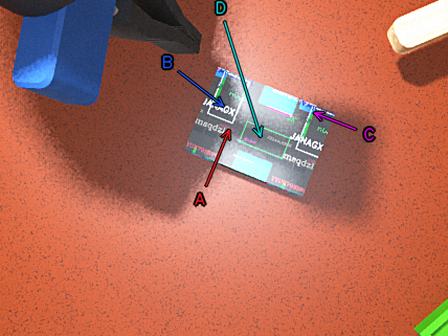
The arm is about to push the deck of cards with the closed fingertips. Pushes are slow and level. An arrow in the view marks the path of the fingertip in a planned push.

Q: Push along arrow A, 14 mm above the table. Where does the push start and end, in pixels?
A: From (206, 185) to (229, 130)

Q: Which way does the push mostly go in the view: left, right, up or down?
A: up

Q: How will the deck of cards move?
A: It slides, and turns clockwise by about 20° (seen from above).
